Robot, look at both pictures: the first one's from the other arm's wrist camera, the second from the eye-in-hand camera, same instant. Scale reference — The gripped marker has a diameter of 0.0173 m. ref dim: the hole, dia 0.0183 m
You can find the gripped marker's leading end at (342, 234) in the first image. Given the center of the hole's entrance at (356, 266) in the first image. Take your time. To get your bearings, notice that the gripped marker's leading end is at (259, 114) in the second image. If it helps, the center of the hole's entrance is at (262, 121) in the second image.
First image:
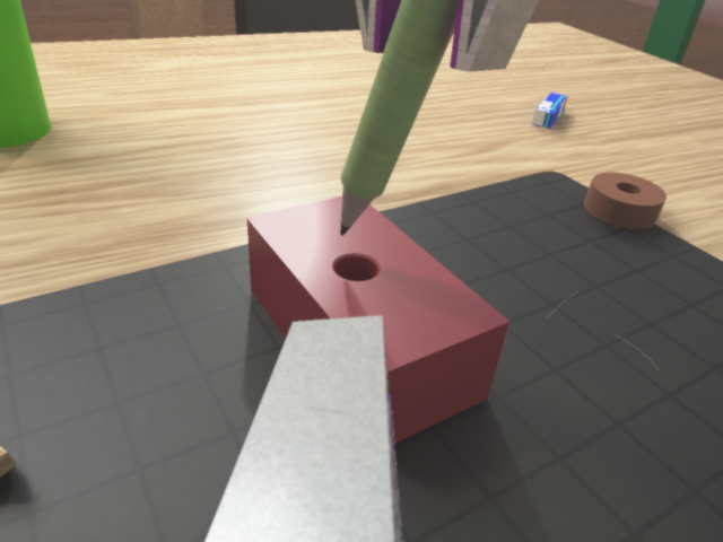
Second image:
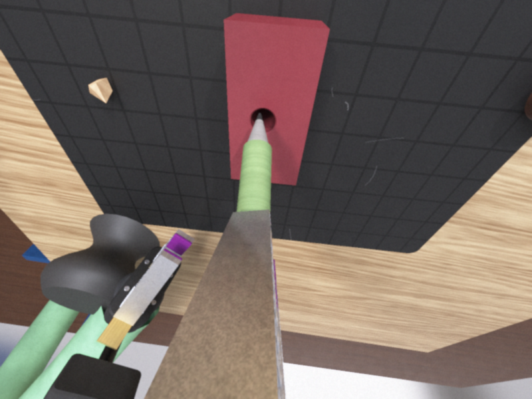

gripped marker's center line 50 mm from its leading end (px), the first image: (379, 140)
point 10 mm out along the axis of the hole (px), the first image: (358, 246)
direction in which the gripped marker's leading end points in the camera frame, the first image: [-0.28, 0.61, 0.74]
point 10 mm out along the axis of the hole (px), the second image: (261, 127)
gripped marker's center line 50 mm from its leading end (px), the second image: (255, 178)
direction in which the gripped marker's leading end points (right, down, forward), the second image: [0.04, -0.89, 0.44]
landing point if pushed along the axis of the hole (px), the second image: (261, 107)
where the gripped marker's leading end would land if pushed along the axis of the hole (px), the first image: (341, 255)
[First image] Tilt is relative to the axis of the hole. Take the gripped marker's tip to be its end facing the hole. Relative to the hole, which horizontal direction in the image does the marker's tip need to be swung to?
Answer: Right
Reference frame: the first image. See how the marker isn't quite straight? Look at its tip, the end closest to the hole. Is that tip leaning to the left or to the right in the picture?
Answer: Left
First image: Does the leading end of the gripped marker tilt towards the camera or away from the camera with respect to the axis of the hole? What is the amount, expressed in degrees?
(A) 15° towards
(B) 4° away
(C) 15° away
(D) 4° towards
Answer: C
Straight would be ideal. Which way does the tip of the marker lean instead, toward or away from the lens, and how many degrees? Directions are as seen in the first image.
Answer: Away from the lens, 15°
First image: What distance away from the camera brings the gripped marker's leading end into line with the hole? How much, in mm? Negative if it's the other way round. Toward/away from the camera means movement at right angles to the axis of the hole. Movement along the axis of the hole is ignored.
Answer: -7.3
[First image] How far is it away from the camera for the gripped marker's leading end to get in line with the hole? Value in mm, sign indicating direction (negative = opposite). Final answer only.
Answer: -7.3
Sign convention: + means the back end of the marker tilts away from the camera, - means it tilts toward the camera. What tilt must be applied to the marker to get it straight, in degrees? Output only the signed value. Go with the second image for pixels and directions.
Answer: -19
